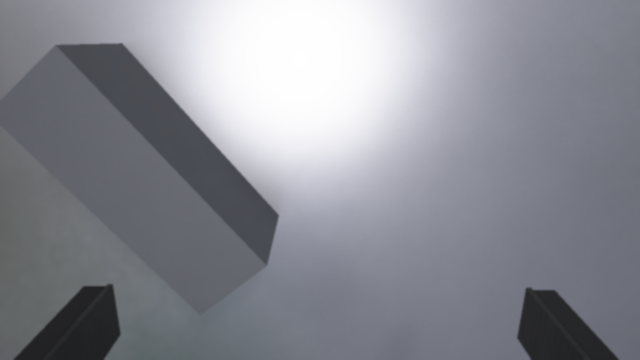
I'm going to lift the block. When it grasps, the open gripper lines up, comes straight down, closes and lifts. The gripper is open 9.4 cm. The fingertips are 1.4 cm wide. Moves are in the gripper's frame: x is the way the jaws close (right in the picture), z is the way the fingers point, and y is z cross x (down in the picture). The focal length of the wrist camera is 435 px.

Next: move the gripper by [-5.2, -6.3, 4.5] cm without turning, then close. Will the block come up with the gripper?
No
